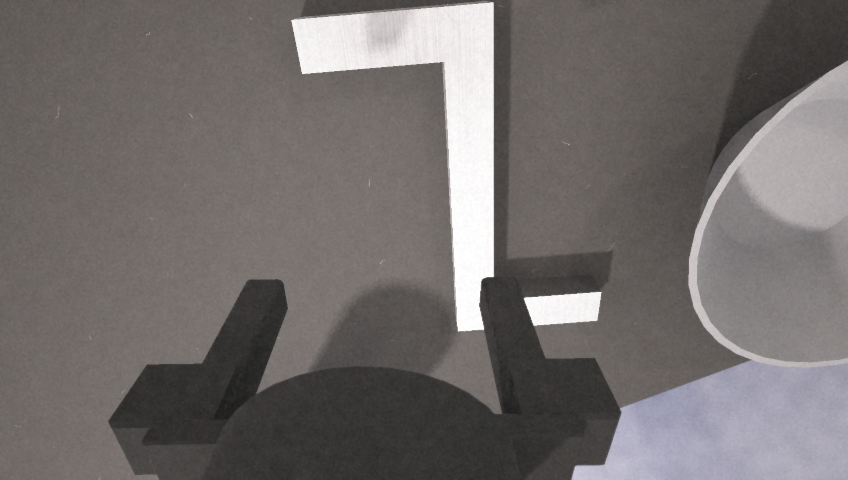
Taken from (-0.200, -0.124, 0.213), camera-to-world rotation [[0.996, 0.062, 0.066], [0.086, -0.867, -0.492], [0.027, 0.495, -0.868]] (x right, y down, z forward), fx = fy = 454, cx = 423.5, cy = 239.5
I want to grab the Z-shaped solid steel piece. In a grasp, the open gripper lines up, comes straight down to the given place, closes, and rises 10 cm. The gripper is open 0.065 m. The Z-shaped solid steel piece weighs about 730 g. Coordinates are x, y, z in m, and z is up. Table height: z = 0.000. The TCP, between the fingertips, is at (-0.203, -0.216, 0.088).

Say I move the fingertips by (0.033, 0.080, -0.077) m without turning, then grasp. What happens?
A finger hits the Z-shaped solid steel piece on the way in.

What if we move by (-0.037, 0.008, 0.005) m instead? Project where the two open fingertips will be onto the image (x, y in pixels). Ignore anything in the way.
(160, 274) and (368, 272)

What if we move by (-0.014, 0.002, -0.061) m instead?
(288, 207) and (432, 206)
